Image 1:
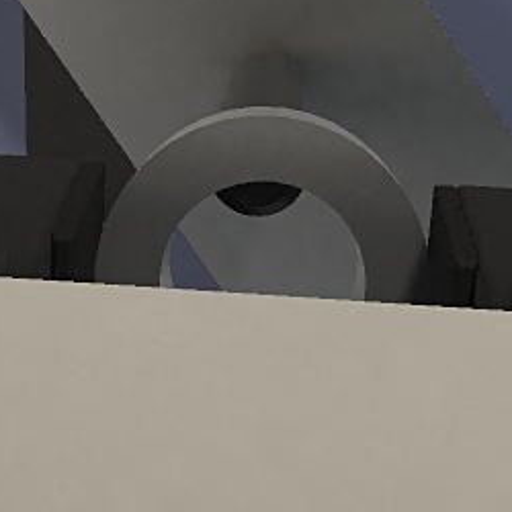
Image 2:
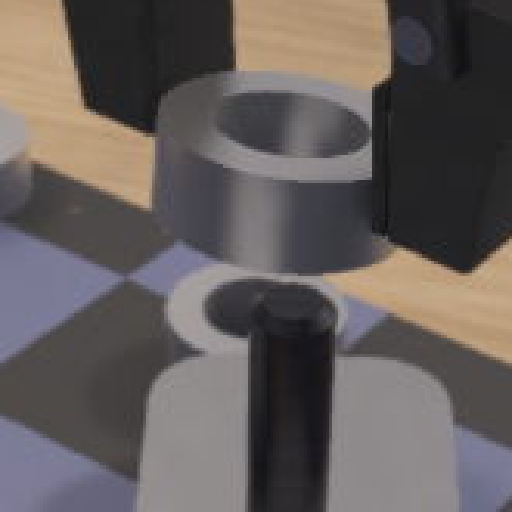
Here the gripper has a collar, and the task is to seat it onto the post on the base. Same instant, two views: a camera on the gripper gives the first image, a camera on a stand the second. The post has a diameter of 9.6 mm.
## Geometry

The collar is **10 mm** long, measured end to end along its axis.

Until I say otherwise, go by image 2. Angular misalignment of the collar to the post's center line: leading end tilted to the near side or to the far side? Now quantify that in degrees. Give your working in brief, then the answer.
If it were straight, the collar would be seen about 58° from end-on
It's seen about 64° from end-on
Its tail end leans 64 - 58 = 6° to the far side, so its leading end points to the near side
Answer: Near side, 6°

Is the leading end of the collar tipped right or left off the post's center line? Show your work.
Leading end at (280, 215)
10 mm back along its center line: (291, 125)
If it were straight, that would be at (282, 129)
The difference has a component of 8.2 px right
At about 10.05 px/mm, that's 8.2 / 10.05 = 0.8 mm
Its tail end leans asin(0.8 / 10) = 5° that way, so its leading end points left
Answer: Left

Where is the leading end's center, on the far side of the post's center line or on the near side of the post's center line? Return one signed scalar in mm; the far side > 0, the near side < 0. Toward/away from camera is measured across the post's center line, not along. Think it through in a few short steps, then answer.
Image 2: leading end at (280, 215), post at (294, 300)
Image 1: leading end at (263, 260), post at (257, 171)
Let g be the gap along the axis, d the offset away from image 2's camera, and s the offset to the right in image 2
s ≈ -1.8 mm
In image 2 it looks 8.7 mm out along the axis: 0.82 g + 0.57 d = 8.7
In image 1 it looks 7.6 mm out along the axis: 0.24 g - 0.76 d - 0.61 s = 7.6
Solving: g = 13.6 mm, d = -4.3 mm
Answer: -4.3
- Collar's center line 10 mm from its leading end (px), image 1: (262, 282)
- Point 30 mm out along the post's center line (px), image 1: (247, 270)
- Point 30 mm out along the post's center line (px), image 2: (303, 52)
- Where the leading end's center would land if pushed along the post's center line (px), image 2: (277, 322)
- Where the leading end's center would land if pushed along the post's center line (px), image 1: (266, 217)
